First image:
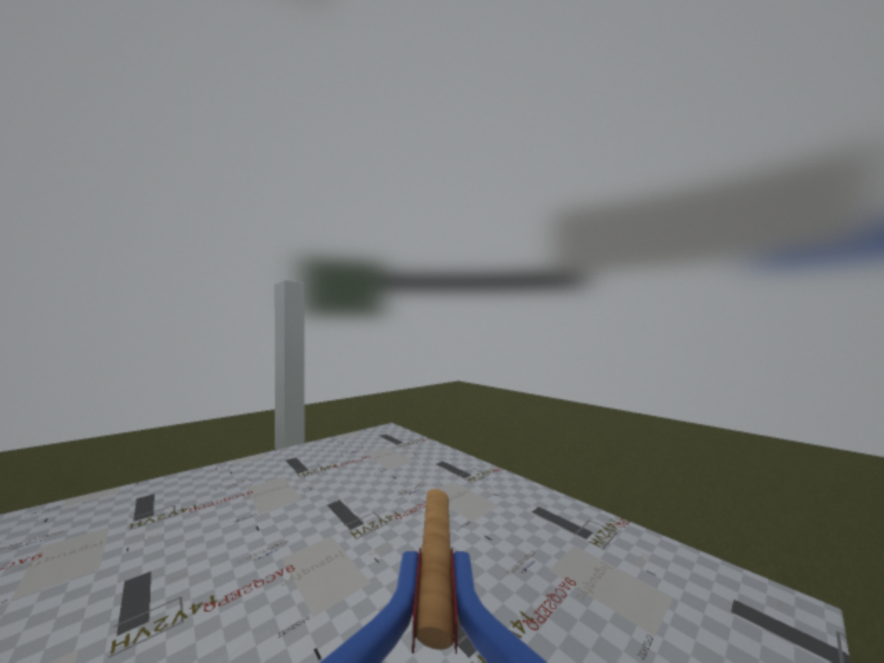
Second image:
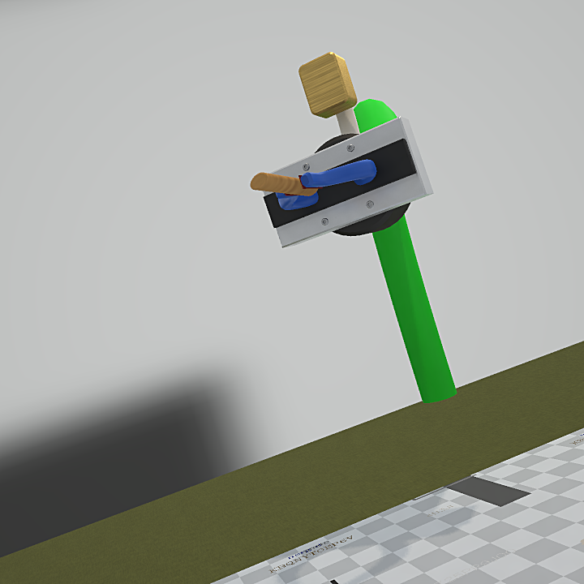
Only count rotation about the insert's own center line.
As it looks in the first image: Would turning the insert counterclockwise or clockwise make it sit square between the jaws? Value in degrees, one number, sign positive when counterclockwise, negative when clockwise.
19
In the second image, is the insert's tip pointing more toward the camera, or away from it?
toward
